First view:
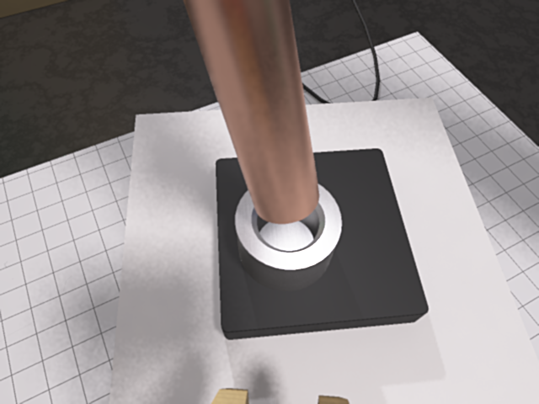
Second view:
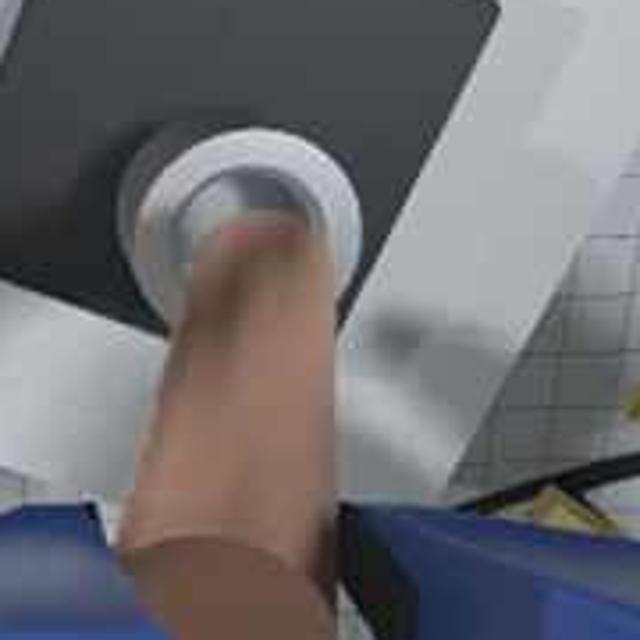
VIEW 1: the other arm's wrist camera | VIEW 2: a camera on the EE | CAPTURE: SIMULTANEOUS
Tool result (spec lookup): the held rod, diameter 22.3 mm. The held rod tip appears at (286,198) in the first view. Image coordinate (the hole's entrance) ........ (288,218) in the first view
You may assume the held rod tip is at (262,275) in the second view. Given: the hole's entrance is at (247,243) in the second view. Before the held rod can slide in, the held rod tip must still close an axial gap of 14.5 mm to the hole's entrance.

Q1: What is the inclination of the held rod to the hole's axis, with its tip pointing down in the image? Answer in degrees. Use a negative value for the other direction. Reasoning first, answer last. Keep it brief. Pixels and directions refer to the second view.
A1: Tip at (262,275)
50 mm back along its center line: (241,428)
If it were straight, that would be at (362,396)
The difference has a component of 39.1 px down in the image
At about 7.62 px/mm, that's 39.1 / 7.62 = 5.1 mm
Its tail end leans asin(5.1 / 50) = 6° that way, so its tip points up in the image
Final answer: -6

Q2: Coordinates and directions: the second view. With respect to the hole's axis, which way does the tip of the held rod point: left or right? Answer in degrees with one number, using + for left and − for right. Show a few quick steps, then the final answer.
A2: Tip at (262,275)
50 mm back along its center line: (241,428)
If it were straight, that would be at (362,396)
The difference has a component of 112.0 px left
At about 8.25 px/mm, that's 112.0 / 8.25 = 13.6 mm
Its tail end leans asin(13.6 / 50) = 16° that way, so its tip points right
Final answer: -16

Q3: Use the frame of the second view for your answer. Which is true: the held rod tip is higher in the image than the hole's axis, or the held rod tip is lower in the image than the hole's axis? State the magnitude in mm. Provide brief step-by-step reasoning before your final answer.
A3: Tip at (262,275), hole at (247,243)
Gap along the axis ≈ 14.5 mm
Pushed straight in, it lands at (242,250)
Its miss has a component of 7.4 px down in the image
Scale that way ≈ 5.65 px/mm
Offset = 7.4 / 5.65 = 1.3 mm
Final answer: 1.3 mm lower

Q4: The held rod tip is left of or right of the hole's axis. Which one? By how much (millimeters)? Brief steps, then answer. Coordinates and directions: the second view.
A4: Tip at (262,275), hole at (247,243)
Gap along the axis ≈ 14.5 mm
Pushed straight in, it lands at (242,250)
Its miss has a component of 4.6 px left
Scale that way ≈ 5.83 px/mm
Offset = 4.6 / 5.83 = 0.8 mm
Final answer: 0.8 mm left

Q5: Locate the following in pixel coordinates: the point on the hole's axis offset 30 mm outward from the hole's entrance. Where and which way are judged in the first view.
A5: (294,172)

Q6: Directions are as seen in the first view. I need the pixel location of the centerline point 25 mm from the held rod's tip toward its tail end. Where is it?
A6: (272,140)

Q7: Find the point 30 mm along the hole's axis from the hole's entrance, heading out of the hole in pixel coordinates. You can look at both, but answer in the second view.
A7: (293,297)

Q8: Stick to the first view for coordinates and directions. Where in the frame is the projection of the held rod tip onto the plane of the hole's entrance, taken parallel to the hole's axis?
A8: (284,218)
